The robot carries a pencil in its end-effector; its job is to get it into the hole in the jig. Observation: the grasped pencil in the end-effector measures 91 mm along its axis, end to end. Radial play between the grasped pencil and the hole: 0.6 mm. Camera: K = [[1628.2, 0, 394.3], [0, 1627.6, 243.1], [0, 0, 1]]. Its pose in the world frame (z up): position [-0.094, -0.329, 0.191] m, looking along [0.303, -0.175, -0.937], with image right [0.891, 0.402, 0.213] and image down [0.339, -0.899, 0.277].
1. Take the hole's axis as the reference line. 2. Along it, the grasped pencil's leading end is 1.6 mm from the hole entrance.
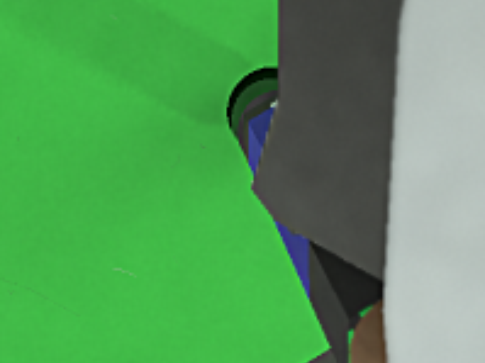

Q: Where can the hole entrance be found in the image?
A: (272, 111)
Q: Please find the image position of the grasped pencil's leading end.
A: (271, 116)
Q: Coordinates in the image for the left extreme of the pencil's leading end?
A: (241, 118)
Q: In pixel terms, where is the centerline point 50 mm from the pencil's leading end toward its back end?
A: (345, 242)
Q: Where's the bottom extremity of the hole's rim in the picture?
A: (273, 155)
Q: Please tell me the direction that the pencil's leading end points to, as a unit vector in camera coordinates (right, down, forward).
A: [-0.17, -0.24, 0.95]
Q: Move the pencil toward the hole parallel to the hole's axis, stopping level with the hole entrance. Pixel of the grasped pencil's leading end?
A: (268, 113)
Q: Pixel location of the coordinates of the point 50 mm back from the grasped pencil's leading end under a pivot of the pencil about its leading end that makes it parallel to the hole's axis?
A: (374, 266)
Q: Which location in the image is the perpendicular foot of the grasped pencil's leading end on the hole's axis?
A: (274, 114)
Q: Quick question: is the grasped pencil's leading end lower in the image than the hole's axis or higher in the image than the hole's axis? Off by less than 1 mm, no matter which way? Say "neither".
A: neither
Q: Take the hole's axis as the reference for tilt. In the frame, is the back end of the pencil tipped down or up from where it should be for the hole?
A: up
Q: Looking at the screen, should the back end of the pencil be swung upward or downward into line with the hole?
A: downward
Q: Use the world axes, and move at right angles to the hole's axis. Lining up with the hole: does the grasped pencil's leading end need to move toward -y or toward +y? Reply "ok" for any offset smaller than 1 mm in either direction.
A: ok
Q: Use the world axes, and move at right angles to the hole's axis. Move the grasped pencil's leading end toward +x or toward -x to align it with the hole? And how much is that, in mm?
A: 0 mm
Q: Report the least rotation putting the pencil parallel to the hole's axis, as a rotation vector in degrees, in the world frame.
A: [1, 3, 0]
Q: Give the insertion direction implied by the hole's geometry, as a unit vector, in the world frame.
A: [0.00, 0.00, -1.00]
